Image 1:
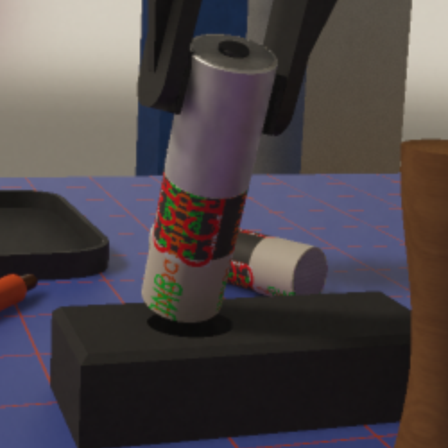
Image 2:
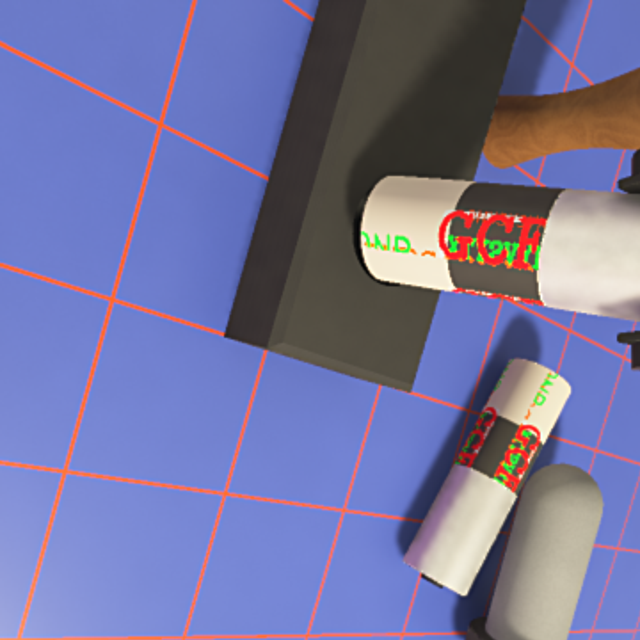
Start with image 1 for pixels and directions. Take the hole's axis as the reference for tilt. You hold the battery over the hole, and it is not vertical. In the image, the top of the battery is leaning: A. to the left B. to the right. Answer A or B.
B
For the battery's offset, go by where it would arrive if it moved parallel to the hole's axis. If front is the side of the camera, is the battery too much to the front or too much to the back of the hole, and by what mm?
Too much to the back, 5.0 mm.
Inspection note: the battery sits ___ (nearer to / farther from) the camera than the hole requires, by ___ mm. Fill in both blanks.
Farther from, 5.0 mm
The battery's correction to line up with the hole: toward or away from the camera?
Toward
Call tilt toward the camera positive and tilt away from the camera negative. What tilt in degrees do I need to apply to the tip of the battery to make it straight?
+20°
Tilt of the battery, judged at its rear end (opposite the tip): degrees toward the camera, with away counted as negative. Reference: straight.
20°
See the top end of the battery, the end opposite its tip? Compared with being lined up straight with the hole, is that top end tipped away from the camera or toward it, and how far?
Toward the camera, 20 degrees.
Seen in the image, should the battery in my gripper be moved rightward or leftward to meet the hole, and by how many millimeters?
Rightward, 2.6 mm
